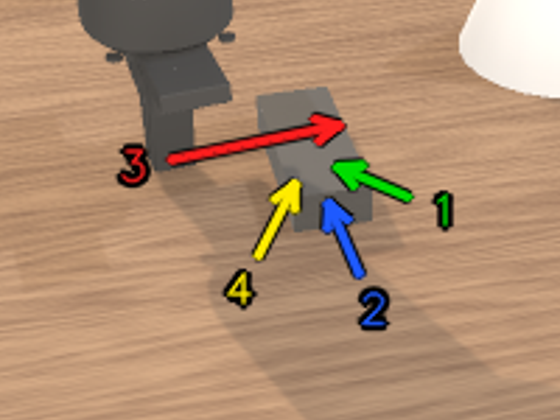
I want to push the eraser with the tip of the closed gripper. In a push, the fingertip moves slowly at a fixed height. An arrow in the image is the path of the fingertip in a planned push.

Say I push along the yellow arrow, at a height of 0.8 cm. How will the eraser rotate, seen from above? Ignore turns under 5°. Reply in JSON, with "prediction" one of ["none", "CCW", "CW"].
{"prediction": "CCW"}
